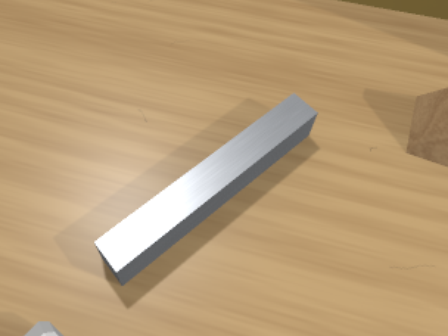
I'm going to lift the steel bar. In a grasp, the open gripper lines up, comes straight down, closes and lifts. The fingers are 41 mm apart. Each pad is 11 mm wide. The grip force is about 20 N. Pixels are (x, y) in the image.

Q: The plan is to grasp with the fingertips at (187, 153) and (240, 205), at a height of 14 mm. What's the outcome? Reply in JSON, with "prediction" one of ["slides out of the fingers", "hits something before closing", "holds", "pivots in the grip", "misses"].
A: {"prediction": "holds"}
